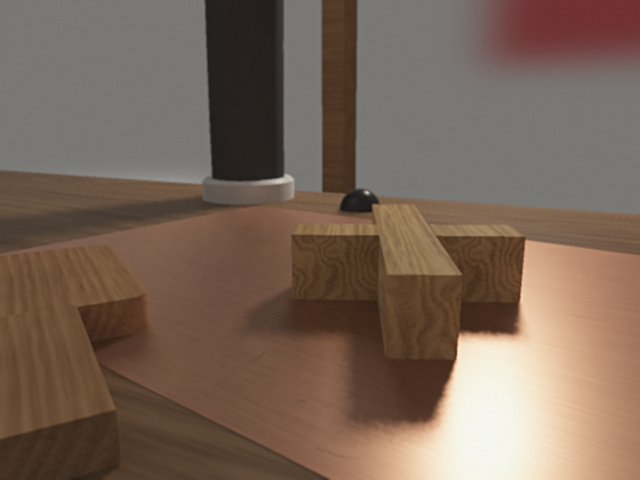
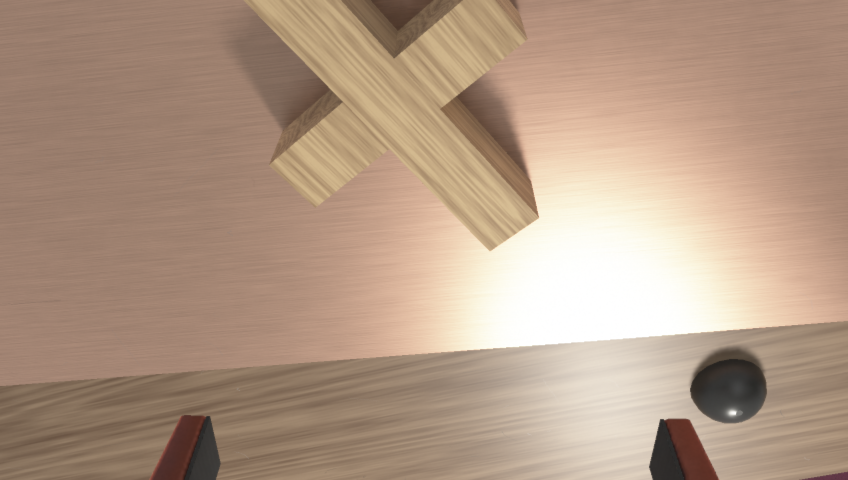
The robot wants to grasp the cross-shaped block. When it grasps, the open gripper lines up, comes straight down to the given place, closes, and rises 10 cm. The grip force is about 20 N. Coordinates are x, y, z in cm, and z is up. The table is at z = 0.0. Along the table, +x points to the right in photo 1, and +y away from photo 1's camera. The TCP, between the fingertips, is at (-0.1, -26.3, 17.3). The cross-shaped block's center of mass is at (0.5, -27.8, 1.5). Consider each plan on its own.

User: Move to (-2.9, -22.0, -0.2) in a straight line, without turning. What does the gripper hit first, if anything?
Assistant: The cross-shaped block

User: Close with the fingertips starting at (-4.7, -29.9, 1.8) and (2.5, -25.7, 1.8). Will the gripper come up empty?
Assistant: No.

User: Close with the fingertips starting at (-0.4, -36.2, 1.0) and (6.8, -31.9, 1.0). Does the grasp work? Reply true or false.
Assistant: false
